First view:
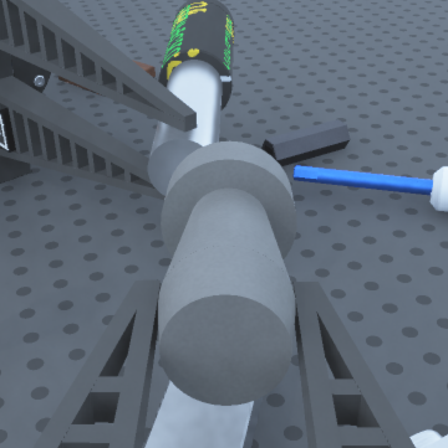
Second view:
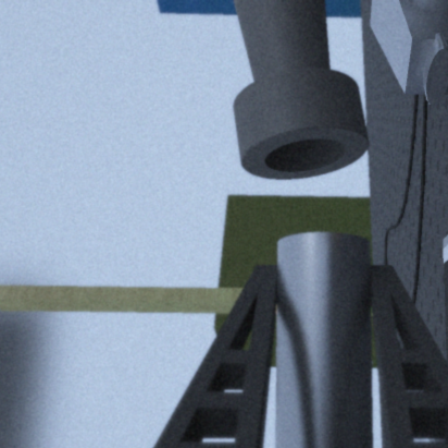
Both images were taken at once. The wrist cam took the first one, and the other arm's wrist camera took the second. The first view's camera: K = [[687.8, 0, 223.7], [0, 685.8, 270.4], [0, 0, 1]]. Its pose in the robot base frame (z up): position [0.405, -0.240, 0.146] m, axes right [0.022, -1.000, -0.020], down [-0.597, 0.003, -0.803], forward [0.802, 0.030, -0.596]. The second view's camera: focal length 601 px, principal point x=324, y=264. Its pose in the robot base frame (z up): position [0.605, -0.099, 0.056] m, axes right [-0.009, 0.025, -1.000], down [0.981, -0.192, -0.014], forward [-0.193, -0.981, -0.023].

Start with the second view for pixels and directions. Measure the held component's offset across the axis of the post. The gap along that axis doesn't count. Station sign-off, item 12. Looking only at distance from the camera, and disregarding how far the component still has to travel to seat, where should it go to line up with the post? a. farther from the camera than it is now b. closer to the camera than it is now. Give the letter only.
b

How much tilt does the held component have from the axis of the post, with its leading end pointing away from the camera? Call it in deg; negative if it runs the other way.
0

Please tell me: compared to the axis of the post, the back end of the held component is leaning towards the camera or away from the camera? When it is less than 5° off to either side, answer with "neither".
neither

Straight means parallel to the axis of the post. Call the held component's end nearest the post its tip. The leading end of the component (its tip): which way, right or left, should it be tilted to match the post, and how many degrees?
Left, 9°

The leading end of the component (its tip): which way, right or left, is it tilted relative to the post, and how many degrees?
Right, 9°

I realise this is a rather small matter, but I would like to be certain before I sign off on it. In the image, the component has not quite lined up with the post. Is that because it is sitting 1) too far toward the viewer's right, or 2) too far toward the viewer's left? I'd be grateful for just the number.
2

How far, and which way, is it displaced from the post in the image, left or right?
4 mm left
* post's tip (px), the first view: x=182, y=170
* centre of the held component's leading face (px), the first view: x=229, y=202
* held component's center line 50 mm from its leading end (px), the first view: x=226, y=301
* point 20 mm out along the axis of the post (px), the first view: x=176, y=207
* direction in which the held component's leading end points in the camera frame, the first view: [0.02, -0.45, 0.89]
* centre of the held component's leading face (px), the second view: x=305, y=156
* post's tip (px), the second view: x=324, y=243
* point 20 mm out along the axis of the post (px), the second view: x=324, y=153
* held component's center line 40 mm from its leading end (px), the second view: x=281, y=9
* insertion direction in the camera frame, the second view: [0.00, 0.98, -0.19]
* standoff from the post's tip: 25 mm
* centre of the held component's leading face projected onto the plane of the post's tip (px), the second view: x=304, y=256
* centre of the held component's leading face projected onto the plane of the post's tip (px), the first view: x=230, y=157

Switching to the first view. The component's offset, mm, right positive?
13 mm

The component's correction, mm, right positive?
-13 mm
